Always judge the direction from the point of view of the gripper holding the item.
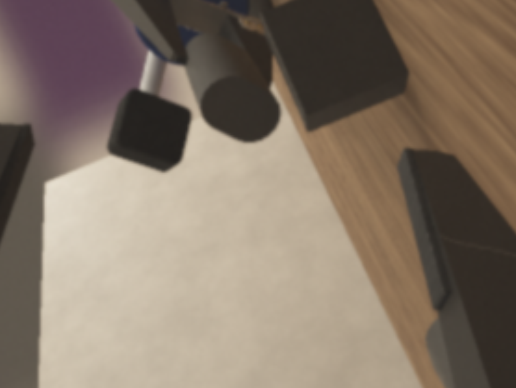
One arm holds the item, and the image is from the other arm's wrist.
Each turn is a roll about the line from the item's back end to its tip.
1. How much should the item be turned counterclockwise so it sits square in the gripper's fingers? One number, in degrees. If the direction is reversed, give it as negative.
-9.7
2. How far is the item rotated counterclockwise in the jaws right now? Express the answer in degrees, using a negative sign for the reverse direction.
+9.7
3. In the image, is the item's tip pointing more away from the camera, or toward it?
Toward
